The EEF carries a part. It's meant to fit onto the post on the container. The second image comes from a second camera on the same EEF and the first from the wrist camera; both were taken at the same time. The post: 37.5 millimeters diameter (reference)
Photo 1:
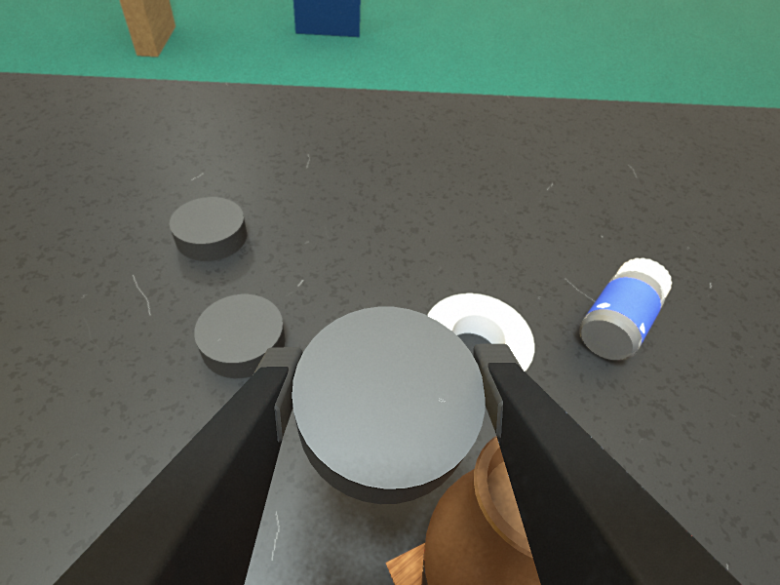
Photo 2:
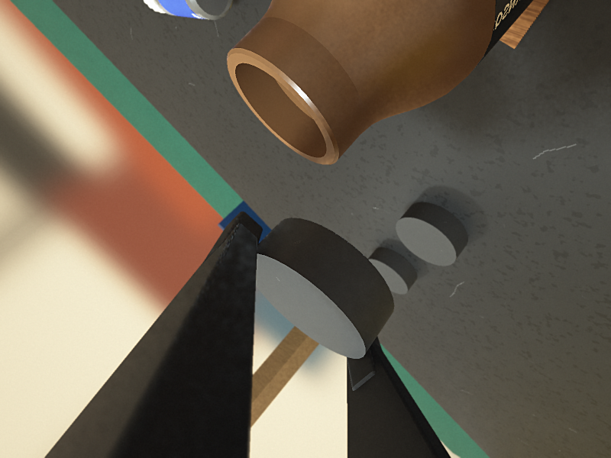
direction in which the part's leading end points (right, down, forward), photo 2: [0.61, -0.66, 0.43]
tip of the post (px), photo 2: [280, 114]
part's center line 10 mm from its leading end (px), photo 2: [311, 296]
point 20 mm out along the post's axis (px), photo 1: [565, 439]
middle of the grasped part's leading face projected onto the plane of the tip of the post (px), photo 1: [386, 457]
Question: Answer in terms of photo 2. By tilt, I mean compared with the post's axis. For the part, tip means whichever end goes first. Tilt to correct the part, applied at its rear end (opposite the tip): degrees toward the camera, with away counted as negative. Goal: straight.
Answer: -17.1°
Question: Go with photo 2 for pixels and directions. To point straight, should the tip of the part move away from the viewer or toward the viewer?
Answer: toward
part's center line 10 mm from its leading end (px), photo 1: [388, 395]
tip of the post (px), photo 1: [548, 486]
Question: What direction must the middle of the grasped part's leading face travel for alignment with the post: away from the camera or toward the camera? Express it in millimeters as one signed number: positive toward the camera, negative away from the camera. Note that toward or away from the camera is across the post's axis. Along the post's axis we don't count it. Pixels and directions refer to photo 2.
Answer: 15.9
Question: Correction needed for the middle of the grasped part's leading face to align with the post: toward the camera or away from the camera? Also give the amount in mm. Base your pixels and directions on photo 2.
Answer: toward, 15.9 mm
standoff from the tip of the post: 19.8 mm
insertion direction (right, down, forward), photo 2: [0.65, -0.74, 0.15]
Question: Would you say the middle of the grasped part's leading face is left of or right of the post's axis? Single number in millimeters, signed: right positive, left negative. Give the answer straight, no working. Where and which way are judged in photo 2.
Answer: 38.9
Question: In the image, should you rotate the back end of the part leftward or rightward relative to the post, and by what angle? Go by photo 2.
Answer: Rightward, 2.1°
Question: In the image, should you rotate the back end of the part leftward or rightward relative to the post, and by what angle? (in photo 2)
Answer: Rightward, 2.1°
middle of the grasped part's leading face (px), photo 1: [385, 411]
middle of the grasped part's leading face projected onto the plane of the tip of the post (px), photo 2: [373, 221]
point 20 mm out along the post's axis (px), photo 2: [227, 170]
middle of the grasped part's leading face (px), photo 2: [331, 270]
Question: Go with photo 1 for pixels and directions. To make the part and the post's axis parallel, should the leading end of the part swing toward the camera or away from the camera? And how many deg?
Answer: toward, 14.5 deg
